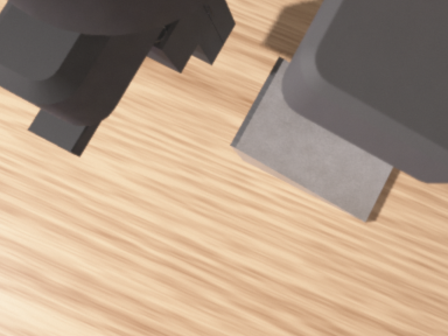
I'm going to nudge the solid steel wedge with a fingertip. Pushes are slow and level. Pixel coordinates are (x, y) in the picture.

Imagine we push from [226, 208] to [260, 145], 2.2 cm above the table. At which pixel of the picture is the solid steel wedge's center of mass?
[307, 137]

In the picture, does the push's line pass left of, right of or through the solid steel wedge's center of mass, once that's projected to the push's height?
Left of it

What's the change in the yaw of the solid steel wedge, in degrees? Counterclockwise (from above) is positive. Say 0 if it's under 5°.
-11
